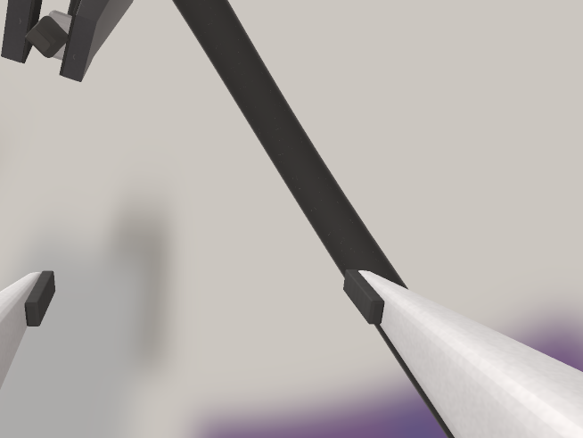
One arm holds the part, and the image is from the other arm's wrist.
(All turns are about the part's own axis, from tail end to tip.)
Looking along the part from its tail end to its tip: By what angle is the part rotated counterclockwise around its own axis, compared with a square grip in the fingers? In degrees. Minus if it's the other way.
29
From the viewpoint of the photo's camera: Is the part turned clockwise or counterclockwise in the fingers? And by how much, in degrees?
Clockwise, 29 deg
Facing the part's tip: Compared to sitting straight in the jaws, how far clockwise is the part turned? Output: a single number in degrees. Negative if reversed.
29
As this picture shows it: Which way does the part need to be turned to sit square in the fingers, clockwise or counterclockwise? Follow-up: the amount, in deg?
Counterclockwise, 29 deg
